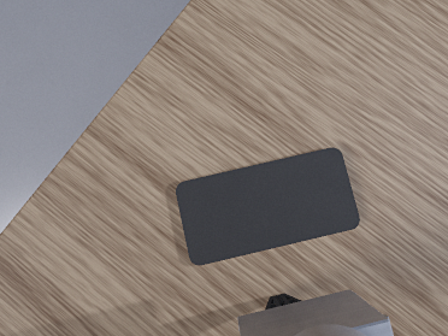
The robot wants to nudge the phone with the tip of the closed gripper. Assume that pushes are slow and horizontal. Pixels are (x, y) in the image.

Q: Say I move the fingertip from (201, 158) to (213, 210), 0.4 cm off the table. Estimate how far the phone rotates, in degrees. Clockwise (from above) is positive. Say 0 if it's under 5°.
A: -18
